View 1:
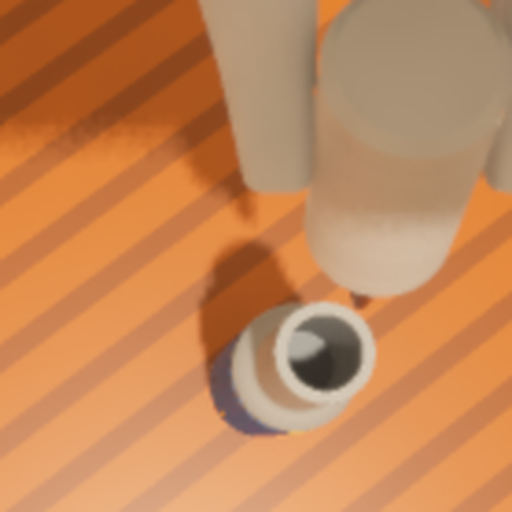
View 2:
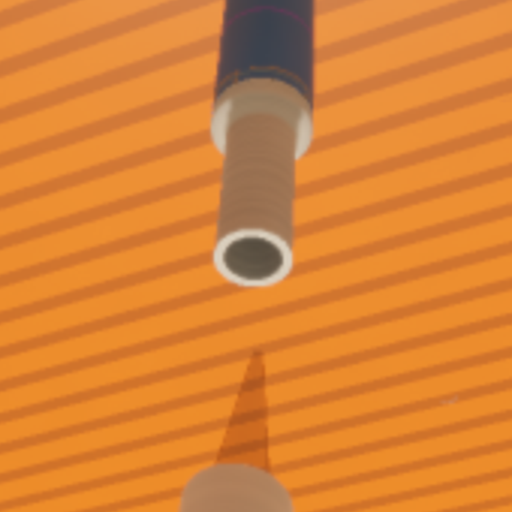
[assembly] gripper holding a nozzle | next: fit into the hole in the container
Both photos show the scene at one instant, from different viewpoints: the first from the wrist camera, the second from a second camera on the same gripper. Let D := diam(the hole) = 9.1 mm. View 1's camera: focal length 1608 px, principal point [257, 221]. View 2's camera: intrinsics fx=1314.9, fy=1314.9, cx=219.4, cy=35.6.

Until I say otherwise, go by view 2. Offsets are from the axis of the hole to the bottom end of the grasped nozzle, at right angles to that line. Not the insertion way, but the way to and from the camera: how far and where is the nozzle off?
3.6 mm too close to the camera

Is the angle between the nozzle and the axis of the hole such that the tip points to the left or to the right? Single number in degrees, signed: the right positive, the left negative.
+3

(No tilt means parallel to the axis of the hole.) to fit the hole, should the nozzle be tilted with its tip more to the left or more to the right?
left

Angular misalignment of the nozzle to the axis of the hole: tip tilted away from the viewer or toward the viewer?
away

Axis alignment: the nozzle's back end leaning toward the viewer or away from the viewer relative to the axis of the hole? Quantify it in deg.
toward, 10°

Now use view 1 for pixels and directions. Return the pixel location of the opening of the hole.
[325, 352]

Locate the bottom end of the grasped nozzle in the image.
[359, 303]

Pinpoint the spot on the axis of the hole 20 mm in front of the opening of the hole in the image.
[349, 340]

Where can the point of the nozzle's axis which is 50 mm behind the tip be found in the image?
[400, 135]

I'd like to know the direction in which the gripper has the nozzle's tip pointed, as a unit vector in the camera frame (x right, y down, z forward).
[0.00, 0.30, 0.95]

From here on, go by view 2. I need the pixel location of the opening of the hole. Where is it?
[253, 258]

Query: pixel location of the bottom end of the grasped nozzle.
[258, 355]

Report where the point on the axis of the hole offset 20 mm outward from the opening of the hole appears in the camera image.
[246, 361]

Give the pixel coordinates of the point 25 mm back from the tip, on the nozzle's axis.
[239, 490]

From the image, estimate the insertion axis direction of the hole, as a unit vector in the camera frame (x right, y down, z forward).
[0.07, -0.57, 0.82]

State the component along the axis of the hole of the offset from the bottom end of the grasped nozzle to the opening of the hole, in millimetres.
21.8 mm

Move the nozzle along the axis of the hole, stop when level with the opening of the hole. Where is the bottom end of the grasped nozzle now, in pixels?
[264, 242]

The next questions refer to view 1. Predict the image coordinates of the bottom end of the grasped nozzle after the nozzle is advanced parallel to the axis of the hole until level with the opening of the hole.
[332, 320]

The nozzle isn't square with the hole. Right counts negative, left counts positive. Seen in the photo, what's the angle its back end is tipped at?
5°

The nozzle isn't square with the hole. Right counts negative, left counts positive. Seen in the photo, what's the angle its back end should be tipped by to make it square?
-5°
